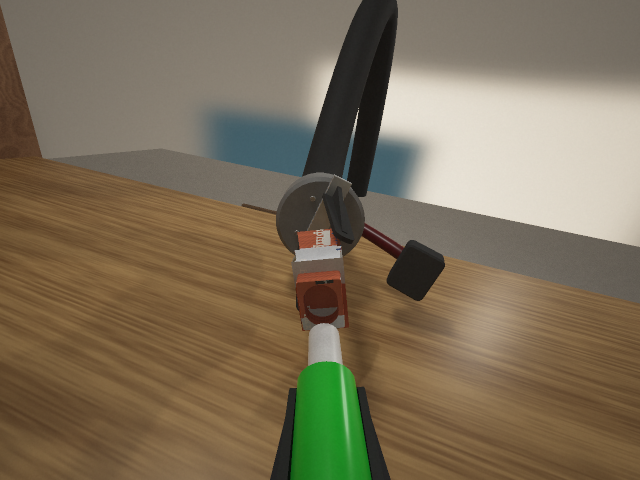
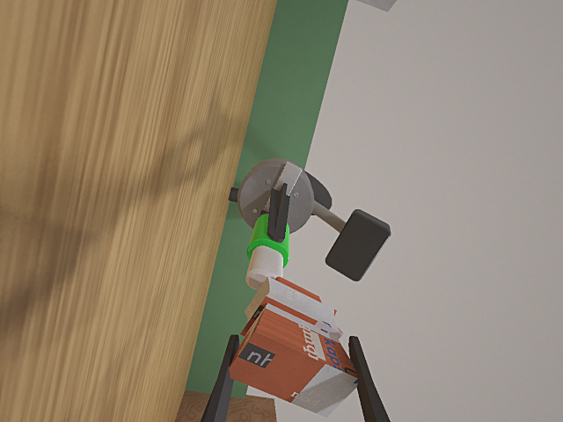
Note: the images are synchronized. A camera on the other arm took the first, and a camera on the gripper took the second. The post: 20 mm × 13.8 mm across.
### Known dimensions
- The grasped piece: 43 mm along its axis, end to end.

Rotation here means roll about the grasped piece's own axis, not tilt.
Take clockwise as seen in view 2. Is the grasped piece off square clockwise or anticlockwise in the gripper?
clockwise
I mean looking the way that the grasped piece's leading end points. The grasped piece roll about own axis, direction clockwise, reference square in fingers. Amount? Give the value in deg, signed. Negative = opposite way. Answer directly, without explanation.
32
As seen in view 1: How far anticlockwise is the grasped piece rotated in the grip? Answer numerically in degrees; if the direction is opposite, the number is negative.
32
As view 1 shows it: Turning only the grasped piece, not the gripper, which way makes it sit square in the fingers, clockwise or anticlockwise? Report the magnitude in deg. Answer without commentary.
32 degrees clockwise
